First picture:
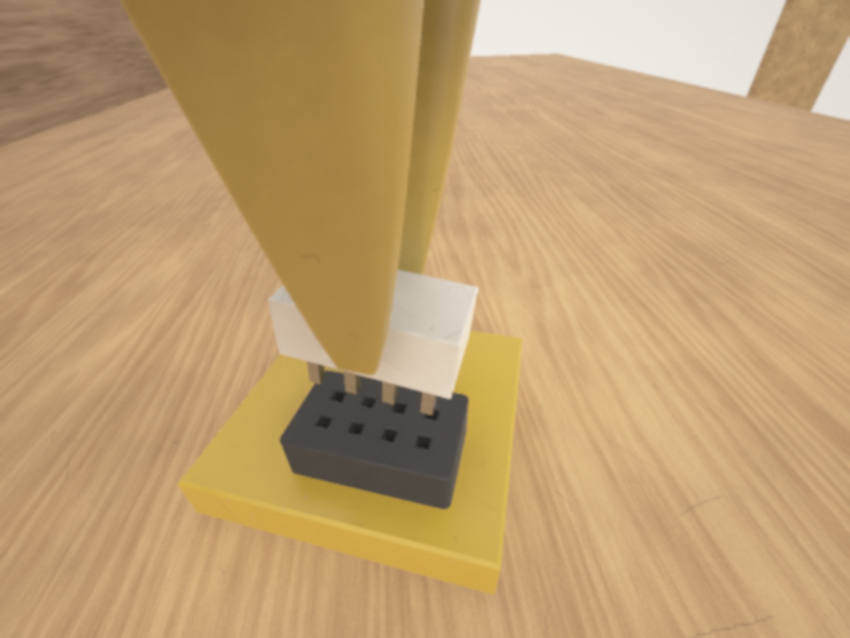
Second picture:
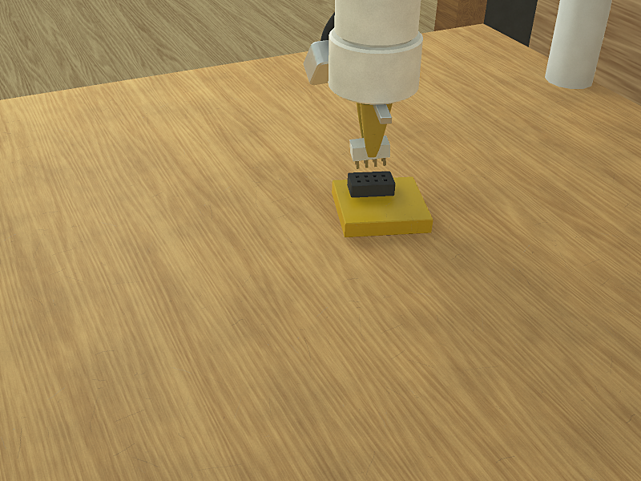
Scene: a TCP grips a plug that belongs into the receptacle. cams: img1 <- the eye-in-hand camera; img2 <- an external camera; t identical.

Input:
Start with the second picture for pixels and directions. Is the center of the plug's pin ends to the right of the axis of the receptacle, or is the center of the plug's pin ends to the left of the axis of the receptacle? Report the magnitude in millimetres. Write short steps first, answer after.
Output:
Leading end at [370, 164], receptacle at [371, 178]
Gap along the axis ≈ 13.8 mm
Pushed straight in, it lands at [369, 177]
Its miss has a component of 2.2 px to the left
Scale that way ≈ 1.11 px/mm
Offset = 2.2 / 1.11 = 2.0 mm
Answer: left, 2.0 mm
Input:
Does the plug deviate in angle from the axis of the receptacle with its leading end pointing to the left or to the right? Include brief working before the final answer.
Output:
Leading end at [370, 164]
10 mm back along its center line: [370, 154]
If it were straight, that would be at [371, 154]
The difference has a component of 1.1 px to the left
At about 1.13 px/mm, that's 1.1 / 1.13 = 1.0 mm
Its top leans asin(1.0 / 10) = 6° that way, so its leading end points to the right
Answer: right
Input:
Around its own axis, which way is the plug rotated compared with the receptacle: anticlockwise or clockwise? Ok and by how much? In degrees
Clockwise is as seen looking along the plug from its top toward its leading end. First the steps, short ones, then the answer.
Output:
Across its leading end, its midline runs from [355, 166] to [385, 162]
Matched to the receptacle, that would run from [355, 166] to [384, 162]
So it's rolled about 1° clockwise
Answer: clockwise, 1°
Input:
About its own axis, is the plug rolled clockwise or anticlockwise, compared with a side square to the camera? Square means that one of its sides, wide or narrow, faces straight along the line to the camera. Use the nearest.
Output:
anticlockwise
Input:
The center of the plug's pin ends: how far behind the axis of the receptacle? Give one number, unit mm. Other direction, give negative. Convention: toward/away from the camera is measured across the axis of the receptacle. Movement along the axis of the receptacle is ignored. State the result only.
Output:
0.4
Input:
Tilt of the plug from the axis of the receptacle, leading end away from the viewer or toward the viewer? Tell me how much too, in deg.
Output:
away, 1°
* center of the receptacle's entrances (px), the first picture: [378, 416]
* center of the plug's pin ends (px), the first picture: [378, 379]
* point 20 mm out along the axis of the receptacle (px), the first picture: [368, 354]
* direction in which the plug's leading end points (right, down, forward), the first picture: [-0.07, 0.77, 0.63]
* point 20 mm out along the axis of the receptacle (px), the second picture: [373, 158]
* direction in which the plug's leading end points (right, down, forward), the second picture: [0.07, 0.81, 0.58]
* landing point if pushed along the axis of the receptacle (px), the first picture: [383, 421]
